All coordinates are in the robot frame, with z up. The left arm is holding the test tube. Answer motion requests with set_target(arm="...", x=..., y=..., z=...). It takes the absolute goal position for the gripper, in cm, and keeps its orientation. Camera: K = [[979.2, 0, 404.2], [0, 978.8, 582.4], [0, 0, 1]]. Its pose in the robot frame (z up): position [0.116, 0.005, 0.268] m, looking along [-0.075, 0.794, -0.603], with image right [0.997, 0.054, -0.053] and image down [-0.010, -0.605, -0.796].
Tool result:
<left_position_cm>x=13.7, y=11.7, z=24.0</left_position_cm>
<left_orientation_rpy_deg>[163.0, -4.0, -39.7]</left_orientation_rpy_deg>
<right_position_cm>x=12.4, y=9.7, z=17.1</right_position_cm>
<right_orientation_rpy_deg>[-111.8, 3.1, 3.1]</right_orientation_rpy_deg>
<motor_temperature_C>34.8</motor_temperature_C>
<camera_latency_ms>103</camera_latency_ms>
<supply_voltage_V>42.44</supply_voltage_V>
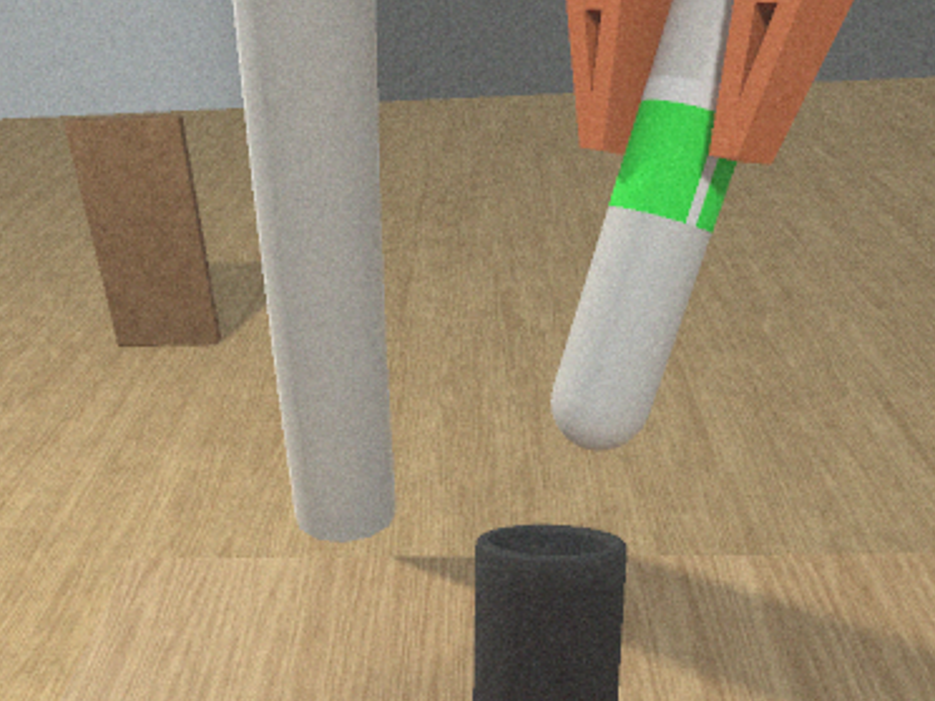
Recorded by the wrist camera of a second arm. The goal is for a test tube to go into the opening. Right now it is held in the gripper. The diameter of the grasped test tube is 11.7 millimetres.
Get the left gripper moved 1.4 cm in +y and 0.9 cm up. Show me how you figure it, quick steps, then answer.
Now at x=13.7, y=11.7, z=24.0
Move by x=0.0, y=1.4, z=0.9
x: 13.7 + 0.0 = 13.7
y: 11.7 + 1.4 = 13.1
z: 24.0 + 0.9 = 24.9
=> set_target(arm="left", x=13.7, y=13.1, z=24.9)
